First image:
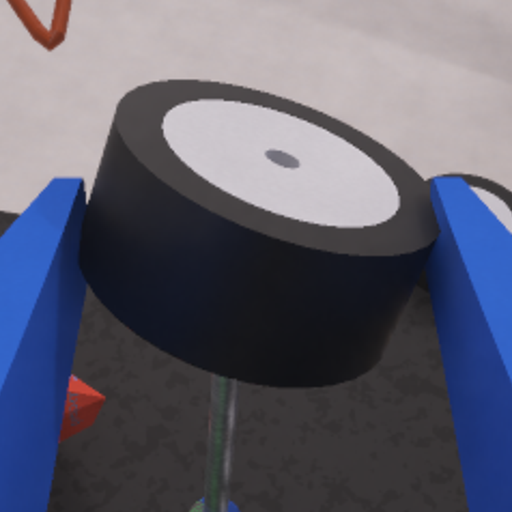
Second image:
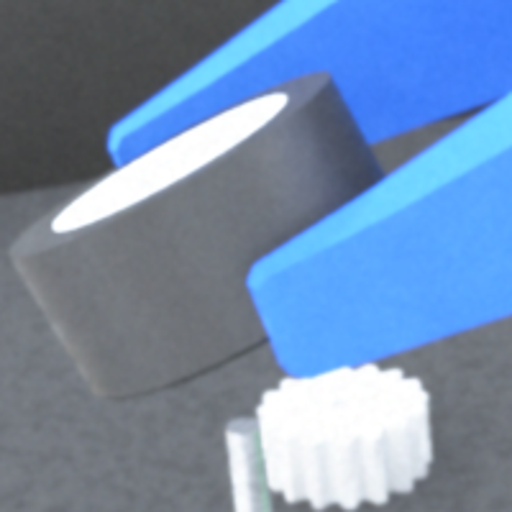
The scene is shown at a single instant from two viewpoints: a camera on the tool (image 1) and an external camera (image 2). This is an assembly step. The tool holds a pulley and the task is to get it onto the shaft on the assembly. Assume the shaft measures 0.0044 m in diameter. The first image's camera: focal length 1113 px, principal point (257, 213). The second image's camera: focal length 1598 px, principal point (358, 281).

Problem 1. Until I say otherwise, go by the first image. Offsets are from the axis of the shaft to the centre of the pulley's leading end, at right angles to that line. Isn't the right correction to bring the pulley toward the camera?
No
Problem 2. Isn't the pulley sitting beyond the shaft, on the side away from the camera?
No
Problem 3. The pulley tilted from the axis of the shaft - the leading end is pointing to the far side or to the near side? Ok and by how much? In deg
Near side, 20°
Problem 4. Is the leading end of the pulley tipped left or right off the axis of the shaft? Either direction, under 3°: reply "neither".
Left
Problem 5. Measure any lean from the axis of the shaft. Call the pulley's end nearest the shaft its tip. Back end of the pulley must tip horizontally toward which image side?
Left
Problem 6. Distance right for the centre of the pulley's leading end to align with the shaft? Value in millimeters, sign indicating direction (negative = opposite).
0.0
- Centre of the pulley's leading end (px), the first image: (233, 286)
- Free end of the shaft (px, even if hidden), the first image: (229, 343)
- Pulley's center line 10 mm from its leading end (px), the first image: (257, 224)
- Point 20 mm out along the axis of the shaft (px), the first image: (236, 252)
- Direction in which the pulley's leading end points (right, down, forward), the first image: [-0.32, 0.84, 0.43]
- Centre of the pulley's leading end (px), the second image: (250, 302)
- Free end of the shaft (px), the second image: (243, 426)
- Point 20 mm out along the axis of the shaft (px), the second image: (225, 278)
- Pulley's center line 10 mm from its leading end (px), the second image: (210, 231)
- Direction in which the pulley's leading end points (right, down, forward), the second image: [0.47, 0.85, 0.25]
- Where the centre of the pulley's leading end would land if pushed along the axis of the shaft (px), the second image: (265, 420)
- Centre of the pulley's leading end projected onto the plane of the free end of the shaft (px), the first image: (227, 358)
